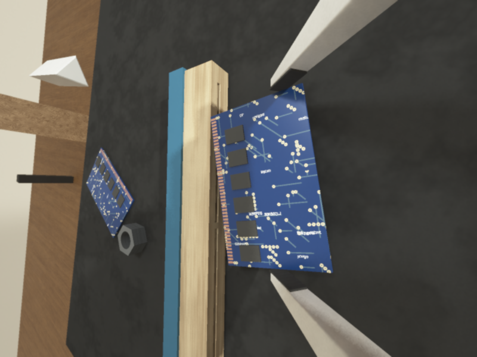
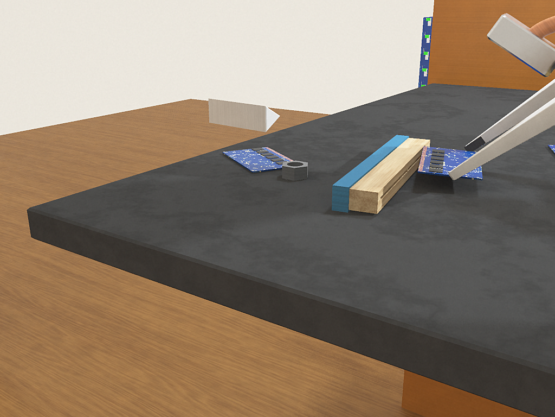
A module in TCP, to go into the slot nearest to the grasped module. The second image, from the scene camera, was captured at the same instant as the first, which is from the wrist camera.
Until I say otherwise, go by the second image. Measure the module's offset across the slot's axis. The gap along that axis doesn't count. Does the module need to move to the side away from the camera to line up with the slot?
Yes
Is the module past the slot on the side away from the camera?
No
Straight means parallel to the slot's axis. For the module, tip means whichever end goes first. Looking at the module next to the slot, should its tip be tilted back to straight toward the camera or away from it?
Its tip should be tilted back away from the camera.
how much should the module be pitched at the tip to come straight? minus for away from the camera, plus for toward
-9°
